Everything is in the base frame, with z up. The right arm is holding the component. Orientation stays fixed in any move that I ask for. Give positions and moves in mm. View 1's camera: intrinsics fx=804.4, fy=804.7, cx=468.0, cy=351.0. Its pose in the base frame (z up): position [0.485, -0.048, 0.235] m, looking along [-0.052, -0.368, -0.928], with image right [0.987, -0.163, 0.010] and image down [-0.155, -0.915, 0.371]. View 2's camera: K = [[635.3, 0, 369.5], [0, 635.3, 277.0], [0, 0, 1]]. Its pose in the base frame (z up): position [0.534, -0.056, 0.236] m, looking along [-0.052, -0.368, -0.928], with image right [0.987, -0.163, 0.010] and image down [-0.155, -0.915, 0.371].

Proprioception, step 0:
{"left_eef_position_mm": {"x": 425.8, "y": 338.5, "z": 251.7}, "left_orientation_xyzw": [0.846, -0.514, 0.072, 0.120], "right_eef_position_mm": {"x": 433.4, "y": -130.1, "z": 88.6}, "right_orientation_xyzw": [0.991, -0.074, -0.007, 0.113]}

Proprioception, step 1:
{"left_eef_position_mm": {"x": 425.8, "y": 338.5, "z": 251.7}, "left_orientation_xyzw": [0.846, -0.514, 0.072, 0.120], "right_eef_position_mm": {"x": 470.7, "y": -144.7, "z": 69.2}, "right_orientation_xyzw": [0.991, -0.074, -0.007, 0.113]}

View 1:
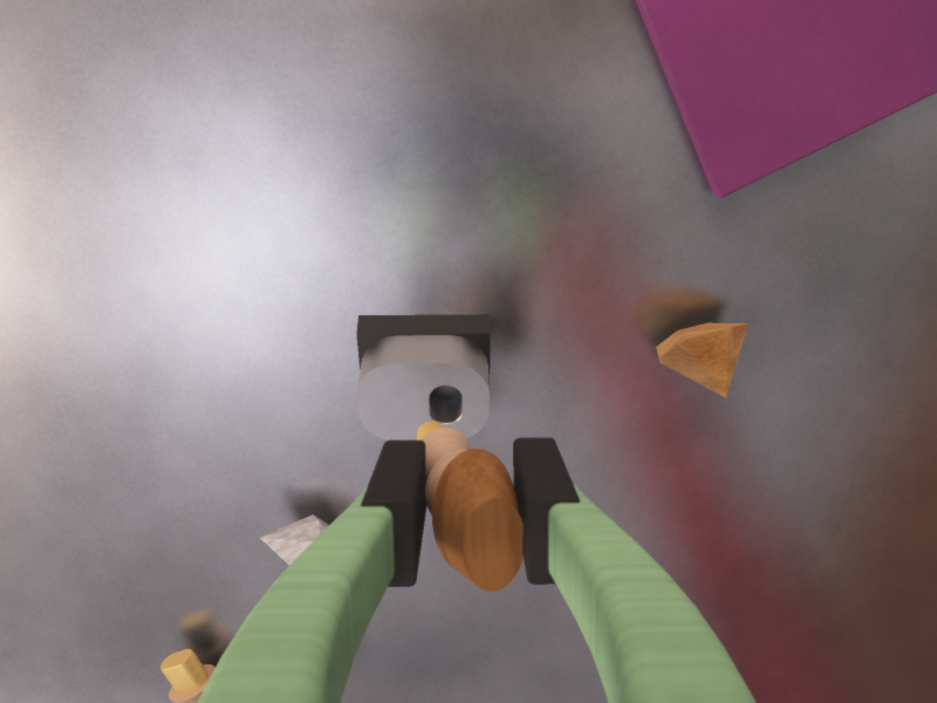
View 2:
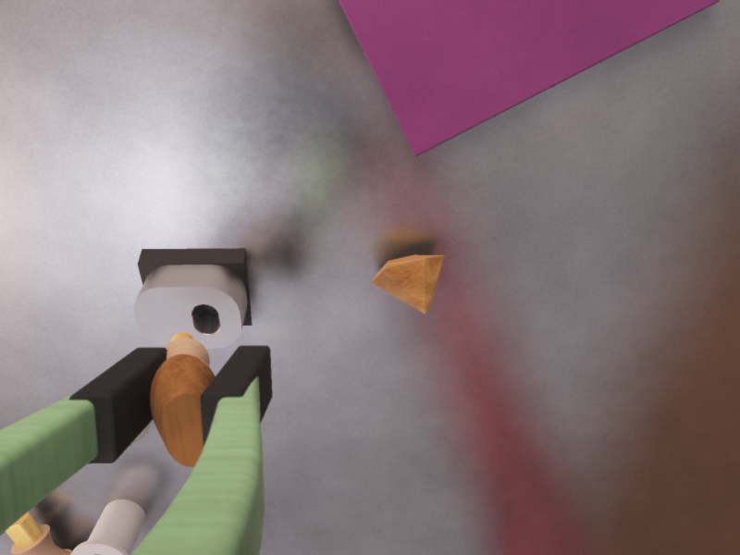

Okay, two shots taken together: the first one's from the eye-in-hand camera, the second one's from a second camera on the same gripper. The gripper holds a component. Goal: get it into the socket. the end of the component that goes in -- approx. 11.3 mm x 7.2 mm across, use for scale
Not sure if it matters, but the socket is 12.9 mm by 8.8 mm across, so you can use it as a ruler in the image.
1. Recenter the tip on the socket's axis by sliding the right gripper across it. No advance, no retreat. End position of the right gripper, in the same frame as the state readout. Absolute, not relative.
{"x": 473.8, "y": -147.3, "z": 68.7}
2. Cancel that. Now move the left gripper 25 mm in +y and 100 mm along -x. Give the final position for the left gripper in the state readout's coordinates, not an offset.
{"x": 325.8, "y": 363.5, "z": 251.7}
